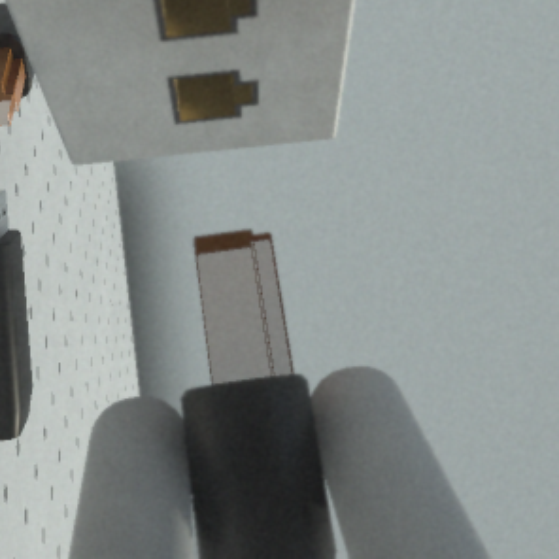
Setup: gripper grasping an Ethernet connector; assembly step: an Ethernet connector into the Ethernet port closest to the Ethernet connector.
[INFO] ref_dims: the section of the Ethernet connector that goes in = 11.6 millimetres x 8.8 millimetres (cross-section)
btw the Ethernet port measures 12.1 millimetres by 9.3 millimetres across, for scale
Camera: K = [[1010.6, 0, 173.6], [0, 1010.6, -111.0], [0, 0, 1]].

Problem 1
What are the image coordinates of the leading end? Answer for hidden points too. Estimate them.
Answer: (223, 242)

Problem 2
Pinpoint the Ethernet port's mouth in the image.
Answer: (206, 97)

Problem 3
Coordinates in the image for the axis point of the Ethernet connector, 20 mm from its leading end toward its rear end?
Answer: (250, 438)

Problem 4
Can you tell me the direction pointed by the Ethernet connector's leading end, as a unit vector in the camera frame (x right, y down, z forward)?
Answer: [-0.12, -0.86, 0.50]

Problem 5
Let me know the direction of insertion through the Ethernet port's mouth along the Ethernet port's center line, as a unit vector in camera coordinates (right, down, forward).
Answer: [-0.08, -0.80, 0.60]

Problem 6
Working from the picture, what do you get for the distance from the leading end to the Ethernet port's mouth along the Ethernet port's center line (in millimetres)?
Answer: 17.2 mm

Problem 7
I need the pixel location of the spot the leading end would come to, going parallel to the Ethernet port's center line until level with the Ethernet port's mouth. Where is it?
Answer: (208, 104)

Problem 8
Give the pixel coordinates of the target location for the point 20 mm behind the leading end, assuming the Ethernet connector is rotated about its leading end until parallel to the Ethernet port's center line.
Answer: (244, 436)

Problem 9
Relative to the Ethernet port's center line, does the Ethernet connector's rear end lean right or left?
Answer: right

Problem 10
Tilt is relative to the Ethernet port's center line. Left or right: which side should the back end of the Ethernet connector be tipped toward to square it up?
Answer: Left

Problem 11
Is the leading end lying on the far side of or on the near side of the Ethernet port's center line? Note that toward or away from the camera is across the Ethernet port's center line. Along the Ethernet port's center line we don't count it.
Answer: far side

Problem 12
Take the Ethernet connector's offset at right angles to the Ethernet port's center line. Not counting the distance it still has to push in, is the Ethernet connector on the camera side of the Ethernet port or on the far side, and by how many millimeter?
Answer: On the far side, 2.0 mm.

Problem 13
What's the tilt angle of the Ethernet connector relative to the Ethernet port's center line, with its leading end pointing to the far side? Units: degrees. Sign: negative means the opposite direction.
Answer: -7

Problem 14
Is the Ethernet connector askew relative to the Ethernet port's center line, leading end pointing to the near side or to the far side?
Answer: near side

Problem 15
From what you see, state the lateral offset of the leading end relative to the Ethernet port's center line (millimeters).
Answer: 2.0 mm
